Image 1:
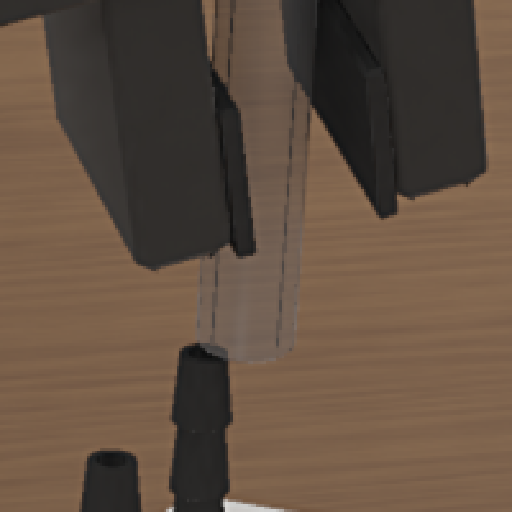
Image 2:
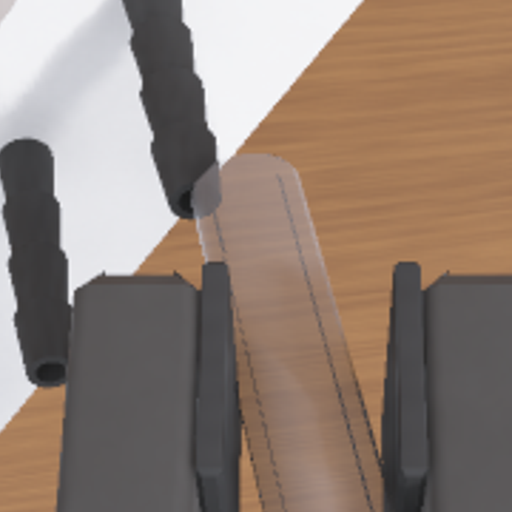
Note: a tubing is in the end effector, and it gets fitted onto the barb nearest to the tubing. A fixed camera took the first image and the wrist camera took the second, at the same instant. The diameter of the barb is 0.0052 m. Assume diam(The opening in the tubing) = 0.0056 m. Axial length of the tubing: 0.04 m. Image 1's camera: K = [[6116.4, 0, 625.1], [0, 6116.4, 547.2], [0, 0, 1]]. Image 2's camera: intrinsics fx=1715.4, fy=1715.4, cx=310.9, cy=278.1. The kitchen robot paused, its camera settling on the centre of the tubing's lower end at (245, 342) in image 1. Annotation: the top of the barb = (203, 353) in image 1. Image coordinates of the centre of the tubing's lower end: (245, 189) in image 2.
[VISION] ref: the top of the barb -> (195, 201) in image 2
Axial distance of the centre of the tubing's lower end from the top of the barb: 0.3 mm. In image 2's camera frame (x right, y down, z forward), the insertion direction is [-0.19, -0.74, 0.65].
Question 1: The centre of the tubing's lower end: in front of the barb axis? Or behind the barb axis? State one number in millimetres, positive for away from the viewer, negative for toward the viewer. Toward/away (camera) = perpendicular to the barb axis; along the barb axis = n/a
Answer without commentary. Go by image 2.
-0.3

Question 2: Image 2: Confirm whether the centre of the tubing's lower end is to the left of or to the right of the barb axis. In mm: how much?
3.9 mm right

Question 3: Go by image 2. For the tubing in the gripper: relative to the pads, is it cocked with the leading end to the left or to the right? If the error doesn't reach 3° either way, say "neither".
left

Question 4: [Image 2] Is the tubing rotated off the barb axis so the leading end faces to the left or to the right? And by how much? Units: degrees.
1° left

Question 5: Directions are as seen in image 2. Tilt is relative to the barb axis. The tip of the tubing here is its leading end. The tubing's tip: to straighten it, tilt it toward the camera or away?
Away, by 2°.
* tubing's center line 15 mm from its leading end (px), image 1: (255, 178)
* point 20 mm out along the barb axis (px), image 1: (210, 131)
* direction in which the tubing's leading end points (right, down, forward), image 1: [-0.09, 0.88, 0.46]
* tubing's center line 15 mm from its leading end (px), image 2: (285, 343)
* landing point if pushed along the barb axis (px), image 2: (244, 186)
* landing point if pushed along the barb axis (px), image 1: (245, 345)
